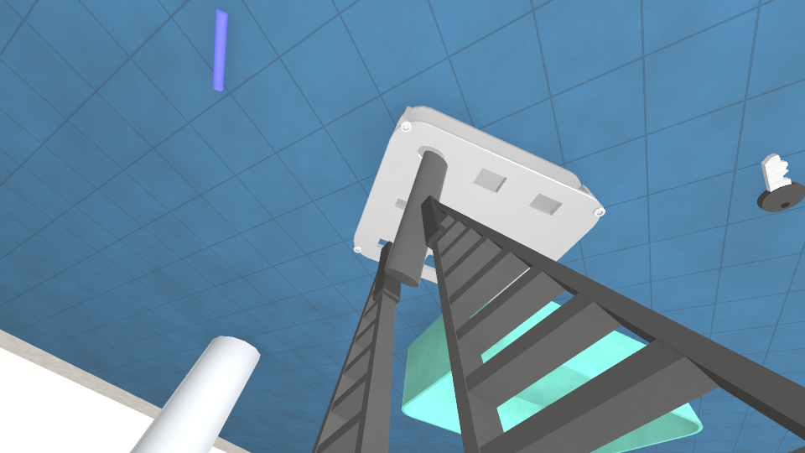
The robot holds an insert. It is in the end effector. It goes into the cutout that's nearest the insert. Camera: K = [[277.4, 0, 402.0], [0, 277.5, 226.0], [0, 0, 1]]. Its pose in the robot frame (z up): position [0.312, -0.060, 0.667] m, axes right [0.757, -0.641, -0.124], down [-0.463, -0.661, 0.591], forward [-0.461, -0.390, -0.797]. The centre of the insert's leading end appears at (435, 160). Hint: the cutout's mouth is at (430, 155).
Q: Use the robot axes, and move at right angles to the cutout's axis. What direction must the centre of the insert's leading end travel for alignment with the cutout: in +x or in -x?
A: -x
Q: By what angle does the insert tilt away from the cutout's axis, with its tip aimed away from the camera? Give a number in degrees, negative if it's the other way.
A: -15.9
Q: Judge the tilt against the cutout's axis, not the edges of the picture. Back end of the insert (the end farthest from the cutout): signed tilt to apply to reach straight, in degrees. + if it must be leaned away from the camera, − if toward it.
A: -15.9°
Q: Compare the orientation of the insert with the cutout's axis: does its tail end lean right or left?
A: left
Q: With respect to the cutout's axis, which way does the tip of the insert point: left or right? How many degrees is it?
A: right, 7.5°
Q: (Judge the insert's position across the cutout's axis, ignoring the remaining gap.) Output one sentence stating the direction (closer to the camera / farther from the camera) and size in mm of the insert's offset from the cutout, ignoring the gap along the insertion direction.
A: The insert is 5 mm closer to the camera.
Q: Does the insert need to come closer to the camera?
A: No.
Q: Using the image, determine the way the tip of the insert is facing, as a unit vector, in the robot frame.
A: [0.28, 0.12, -0.95]
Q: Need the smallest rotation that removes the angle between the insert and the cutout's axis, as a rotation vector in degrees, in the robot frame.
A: [-7, 16, 0]
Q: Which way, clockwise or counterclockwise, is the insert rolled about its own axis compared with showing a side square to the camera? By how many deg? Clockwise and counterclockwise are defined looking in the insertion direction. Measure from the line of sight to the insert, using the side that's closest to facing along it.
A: clockwise, 27.6°
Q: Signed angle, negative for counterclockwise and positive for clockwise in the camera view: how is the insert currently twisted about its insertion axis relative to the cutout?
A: 16.7°
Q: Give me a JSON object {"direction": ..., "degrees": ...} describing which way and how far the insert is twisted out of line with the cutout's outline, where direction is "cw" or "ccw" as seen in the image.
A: {"direction": "cw", "degrees": 16.7}
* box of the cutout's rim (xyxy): [417, 146, 443, 163]
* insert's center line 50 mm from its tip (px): (410, 248)
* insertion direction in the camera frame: [0.12, -0.59, 0.80]
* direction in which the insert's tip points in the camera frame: [0.25, -0.77, 0.59]
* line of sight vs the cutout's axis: 22.1°
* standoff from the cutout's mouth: 18 mm
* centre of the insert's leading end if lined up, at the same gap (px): (429, 169)
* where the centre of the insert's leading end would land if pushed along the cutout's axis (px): (436, 146)
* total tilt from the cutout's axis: 17.5°
